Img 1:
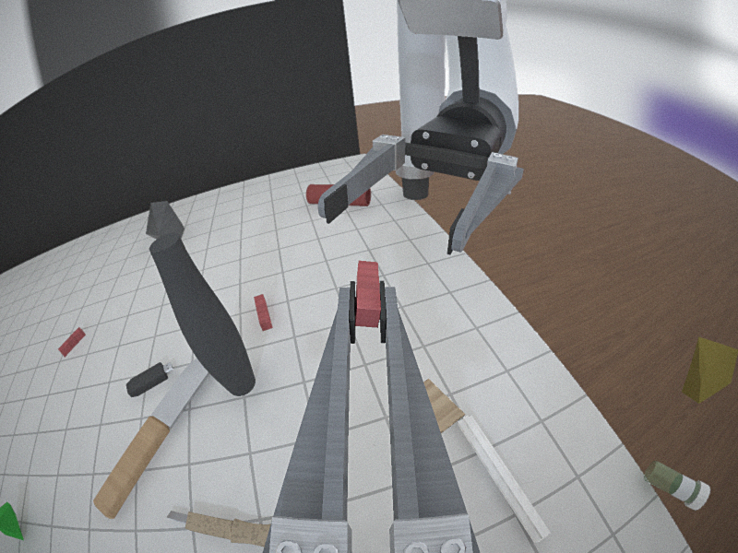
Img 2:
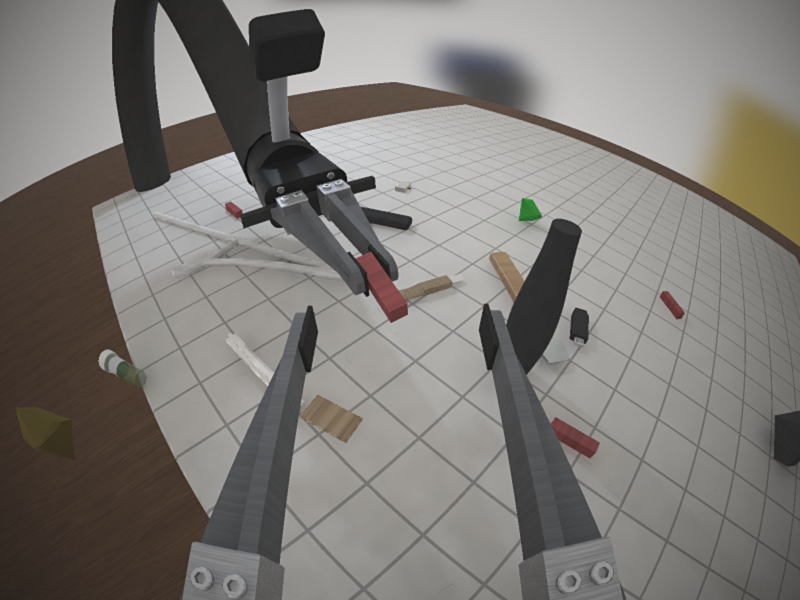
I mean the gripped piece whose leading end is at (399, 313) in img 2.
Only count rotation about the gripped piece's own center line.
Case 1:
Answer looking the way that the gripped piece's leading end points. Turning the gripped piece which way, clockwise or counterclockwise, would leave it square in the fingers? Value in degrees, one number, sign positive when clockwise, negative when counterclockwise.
-7

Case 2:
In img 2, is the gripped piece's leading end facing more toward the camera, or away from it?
toward
